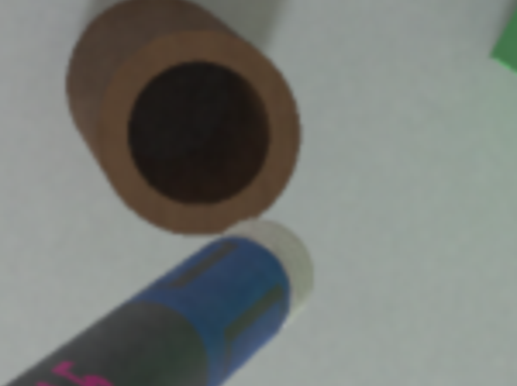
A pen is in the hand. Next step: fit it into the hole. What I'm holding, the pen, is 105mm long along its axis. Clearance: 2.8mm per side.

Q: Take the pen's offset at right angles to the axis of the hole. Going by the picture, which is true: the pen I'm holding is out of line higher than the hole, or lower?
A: lower
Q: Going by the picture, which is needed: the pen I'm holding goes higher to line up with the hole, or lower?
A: higher
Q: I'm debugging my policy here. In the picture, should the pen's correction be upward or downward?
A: Upward
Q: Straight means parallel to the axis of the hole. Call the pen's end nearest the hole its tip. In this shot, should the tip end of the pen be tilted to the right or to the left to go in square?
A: It should be tilted to the left.
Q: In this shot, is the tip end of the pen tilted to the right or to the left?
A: It's tilted to the right.
